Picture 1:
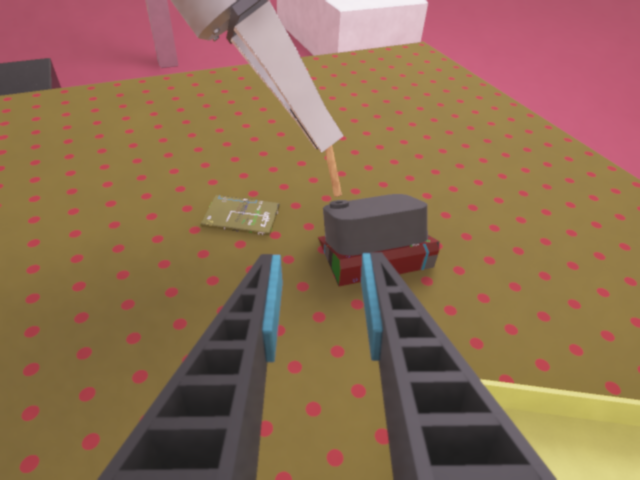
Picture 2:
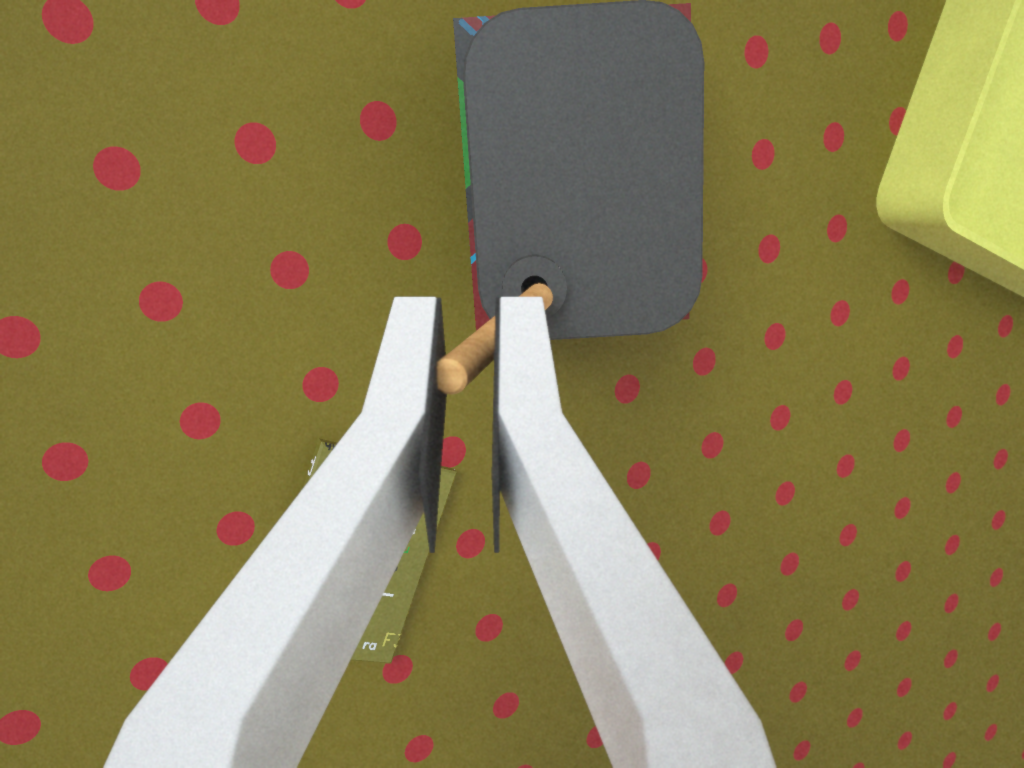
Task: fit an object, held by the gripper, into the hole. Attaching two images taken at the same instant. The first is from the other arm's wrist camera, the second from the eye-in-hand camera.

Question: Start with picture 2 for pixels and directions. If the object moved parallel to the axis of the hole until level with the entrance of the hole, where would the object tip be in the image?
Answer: x=539, y=292
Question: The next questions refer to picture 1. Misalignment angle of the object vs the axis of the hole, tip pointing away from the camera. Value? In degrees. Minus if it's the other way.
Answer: -15
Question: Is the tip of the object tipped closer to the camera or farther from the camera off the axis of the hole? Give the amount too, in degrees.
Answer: 15 deg closer
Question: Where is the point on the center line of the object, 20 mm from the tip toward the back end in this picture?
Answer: x=332, y=168
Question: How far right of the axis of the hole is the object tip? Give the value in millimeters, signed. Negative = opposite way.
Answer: -0.4
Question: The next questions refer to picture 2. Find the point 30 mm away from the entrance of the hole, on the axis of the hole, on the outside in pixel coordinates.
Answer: x=539, y=317
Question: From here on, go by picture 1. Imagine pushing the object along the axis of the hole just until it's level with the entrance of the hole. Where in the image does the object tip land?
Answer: x=338, y=202
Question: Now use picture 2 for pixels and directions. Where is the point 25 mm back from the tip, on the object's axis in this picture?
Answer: x=505, y=327
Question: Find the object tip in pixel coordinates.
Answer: x=540, y=296
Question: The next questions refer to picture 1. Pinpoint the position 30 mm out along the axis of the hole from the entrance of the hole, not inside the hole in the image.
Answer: x=335, y=160
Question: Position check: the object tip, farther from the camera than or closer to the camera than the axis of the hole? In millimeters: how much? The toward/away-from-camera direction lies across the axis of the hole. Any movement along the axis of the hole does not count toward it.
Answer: 1.2 mm closer
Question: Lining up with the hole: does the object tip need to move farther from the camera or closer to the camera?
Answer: Farther
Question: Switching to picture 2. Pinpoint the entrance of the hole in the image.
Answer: x=534, y=289
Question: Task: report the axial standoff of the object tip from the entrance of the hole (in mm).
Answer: 4.7
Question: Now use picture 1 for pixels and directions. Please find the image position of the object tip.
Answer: x=338, y=196
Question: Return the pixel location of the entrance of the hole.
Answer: x=339, y=202
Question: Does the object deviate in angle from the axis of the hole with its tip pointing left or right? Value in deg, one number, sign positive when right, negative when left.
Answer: 7
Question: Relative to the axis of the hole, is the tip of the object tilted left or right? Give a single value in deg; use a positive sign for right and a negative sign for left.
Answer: 7
